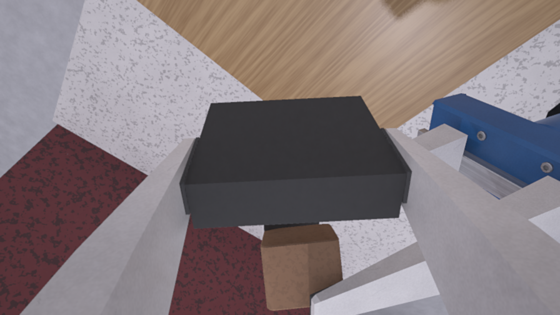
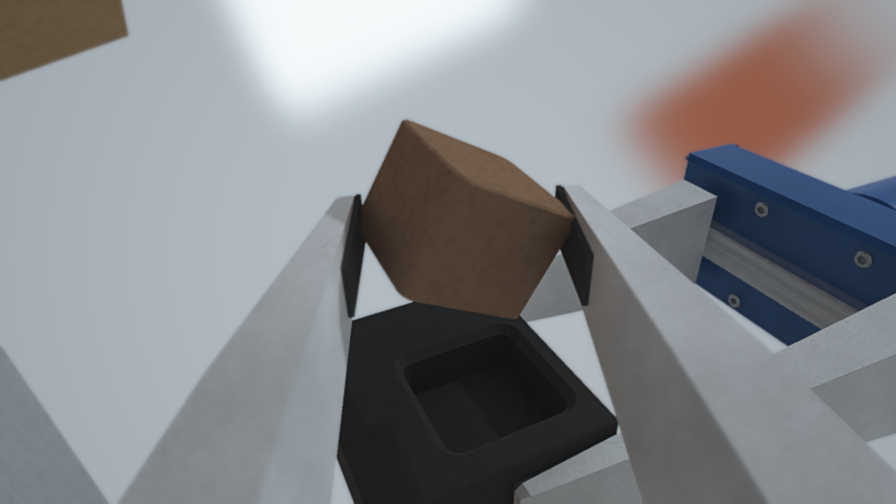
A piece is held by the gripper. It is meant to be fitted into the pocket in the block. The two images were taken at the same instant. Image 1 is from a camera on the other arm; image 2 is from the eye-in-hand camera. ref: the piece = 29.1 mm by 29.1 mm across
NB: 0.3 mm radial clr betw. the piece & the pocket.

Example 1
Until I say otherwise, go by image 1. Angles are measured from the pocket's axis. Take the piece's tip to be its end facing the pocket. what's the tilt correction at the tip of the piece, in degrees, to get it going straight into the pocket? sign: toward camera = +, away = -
+30°
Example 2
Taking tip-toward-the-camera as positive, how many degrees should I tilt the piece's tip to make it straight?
30 degrees
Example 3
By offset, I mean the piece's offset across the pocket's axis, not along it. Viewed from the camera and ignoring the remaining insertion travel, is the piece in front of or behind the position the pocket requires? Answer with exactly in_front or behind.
behind
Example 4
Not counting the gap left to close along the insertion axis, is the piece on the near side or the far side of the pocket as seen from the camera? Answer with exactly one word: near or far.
far
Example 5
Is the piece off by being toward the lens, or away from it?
Away from the lens, 8 mm.
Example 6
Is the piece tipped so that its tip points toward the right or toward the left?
Its tip points toward the left.
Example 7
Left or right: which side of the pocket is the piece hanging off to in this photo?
left
